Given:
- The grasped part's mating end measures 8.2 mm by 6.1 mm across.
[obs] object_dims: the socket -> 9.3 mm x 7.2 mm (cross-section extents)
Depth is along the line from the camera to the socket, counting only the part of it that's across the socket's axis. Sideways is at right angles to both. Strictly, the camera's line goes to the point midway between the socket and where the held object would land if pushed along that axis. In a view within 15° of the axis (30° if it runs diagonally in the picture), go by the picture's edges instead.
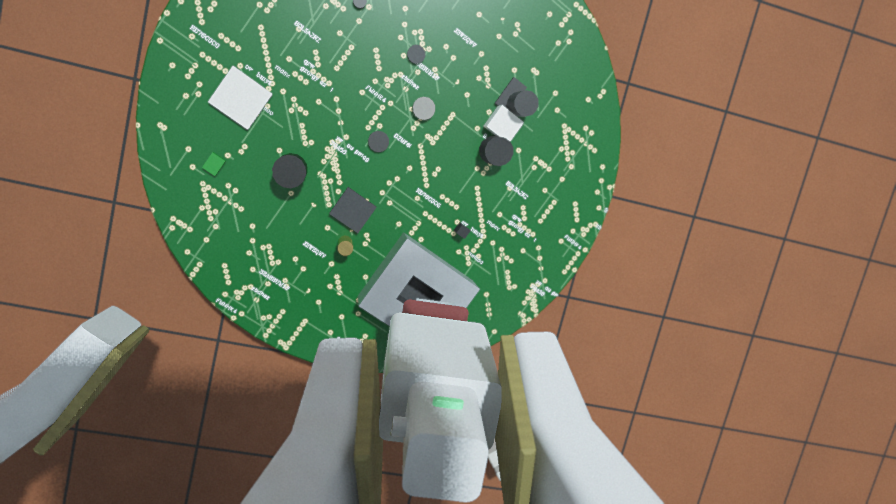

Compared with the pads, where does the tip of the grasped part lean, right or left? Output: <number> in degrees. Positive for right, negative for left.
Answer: 0

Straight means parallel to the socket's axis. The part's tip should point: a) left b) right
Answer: a

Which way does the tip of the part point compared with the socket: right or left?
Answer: Right

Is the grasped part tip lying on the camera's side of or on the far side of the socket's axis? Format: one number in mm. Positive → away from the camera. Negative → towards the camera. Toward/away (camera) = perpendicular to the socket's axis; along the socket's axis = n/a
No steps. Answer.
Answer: 1.3

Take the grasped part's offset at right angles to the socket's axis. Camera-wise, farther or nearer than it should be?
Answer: Farther

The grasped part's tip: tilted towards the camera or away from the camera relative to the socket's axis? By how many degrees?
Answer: 0 degrees

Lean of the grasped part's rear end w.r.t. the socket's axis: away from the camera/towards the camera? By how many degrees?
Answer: 0 degrees

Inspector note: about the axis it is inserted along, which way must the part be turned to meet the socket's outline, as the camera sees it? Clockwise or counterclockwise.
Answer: clockwise

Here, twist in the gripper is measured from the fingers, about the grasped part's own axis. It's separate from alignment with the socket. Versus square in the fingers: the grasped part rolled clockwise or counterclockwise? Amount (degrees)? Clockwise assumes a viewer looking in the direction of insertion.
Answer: Clockwise, 10 degrees
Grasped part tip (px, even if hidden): (432,312)
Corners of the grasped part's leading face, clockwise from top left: (417,298), (450,303), (446,326), (413,322)
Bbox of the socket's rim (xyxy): [396, 275, 443, 319]
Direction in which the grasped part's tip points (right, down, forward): [-0.05, -0.25, 0.97]
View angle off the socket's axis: 17 degrees
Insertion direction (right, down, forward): [-0.17, -0.19, 0.97]
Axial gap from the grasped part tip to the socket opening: 10.7 mm
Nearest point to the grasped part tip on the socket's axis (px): (425,309)
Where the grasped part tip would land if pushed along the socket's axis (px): (426,300)
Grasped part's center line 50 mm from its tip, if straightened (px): (477,403)
